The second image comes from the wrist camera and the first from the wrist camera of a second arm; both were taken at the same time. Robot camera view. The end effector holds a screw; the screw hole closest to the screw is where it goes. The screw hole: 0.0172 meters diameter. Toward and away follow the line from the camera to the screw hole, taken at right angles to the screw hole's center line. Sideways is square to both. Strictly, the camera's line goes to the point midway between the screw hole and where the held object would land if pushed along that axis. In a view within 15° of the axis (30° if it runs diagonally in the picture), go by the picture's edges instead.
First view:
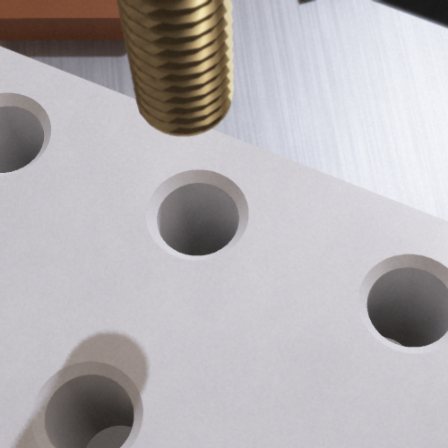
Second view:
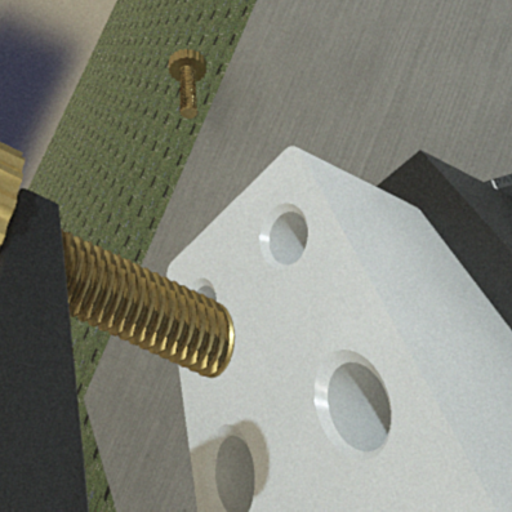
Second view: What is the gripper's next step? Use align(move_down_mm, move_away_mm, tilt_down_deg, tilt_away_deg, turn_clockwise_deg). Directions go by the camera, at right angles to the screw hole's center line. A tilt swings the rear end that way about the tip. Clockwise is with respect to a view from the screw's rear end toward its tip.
align(0.1, 0.0, 0, 0, 0)

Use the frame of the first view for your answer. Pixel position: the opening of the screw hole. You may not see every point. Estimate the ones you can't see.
(197, 214)

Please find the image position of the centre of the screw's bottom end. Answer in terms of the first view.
(185, 98)

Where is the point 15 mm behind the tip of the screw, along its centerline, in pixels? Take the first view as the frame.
(178, 33)

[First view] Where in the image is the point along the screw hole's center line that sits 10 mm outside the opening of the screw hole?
(194, 188)

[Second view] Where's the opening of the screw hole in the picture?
(350, 401)

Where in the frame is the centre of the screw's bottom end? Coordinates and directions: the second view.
(214, 339)

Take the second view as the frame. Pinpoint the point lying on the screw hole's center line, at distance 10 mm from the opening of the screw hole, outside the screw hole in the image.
(315, 385)

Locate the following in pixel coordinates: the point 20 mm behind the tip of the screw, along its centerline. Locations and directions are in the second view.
(139, 304)

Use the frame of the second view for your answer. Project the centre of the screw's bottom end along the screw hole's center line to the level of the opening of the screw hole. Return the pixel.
(350, 401)

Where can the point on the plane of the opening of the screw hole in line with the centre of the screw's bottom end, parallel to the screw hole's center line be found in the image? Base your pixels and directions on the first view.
(197, 213)
